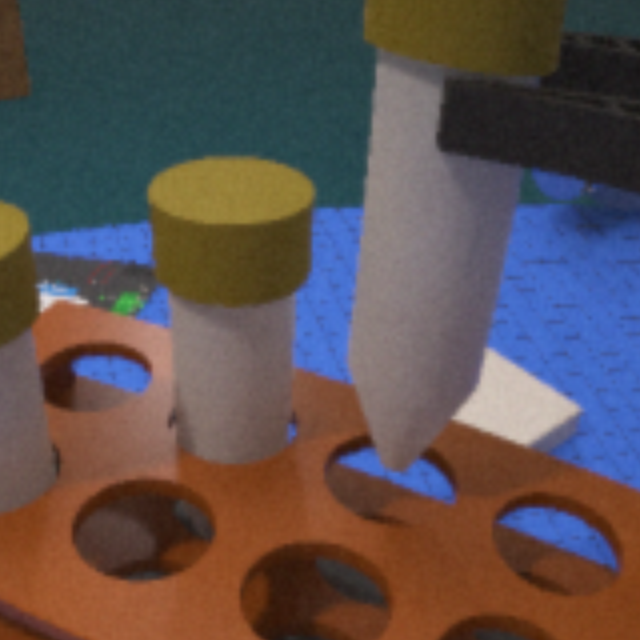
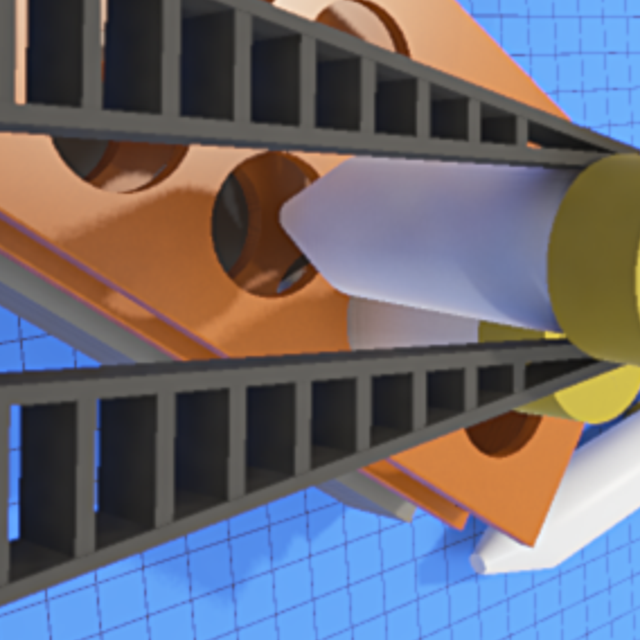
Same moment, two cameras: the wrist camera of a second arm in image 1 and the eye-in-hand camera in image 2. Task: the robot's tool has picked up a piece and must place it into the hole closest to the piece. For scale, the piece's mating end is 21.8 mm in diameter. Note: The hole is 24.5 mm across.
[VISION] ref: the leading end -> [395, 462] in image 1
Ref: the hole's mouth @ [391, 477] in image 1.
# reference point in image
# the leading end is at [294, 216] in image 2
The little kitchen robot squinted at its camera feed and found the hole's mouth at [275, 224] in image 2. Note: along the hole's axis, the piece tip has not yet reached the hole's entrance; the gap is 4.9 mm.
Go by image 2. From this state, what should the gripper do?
Tilt the piece's back end 2.8 deg up in the image and 2.2 deg away from the camera, pivoting on its leading end. Shift the piece 2 mm down in the image. Then push it straight in.
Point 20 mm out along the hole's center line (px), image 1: [405, 387]
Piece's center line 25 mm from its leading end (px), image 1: [418, 339]
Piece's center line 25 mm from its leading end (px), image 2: [389, 228]
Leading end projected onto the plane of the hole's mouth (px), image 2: [276, 215]
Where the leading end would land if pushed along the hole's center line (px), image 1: [391, 482]
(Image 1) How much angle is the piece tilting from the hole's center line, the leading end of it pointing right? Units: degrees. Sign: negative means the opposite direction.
-1.4
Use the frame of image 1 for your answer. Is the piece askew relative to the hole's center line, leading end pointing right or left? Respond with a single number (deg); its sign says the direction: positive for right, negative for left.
-1.4
